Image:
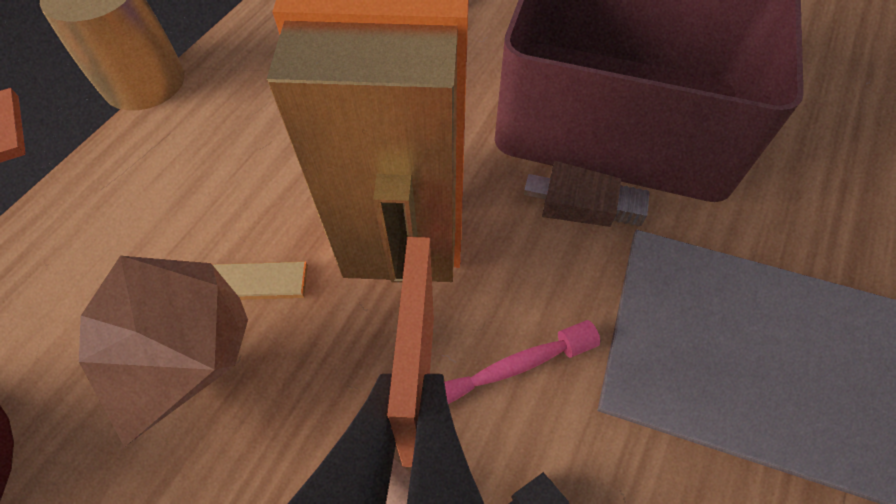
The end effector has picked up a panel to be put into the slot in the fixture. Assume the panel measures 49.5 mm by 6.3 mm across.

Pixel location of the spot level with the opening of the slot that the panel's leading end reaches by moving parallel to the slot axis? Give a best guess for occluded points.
(425, 246)

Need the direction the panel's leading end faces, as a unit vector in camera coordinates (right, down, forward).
[0.04, -0.83, 0.56]

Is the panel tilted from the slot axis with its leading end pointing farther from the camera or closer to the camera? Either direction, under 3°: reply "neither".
Farther

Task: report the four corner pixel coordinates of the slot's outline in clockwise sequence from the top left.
(380, 203), (402, 204), (413, 280), (395, 280)

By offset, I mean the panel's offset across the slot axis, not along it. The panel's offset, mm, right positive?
8.9 mm

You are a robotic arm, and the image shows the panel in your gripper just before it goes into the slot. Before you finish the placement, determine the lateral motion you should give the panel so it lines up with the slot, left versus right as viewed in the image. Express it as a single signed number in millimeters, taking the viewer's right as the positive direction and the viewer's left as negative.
-8.9 mm

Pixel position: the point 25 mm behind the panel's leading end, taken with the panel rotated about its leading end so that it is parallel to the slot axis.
(416, 355)

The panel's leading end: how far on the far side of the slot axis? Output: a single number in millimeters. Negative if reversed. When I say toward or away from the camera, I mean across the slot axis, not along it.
-1.6

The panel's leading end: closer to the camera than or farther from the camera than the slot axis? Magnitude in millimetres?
1.6 mm closer

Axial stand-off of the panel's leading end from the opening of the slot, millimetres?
13.4 mm

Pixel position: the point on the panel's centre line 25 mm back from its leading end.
(416, 353)

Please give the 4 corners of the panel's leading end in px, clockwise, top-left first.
(407, 236), (429, 237), (433, 318), (416, 317)

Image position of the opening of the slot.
(398, 246)

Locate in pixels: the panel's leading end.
(422, 282)

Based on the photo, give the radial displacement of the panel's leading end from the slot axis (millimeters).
9.1
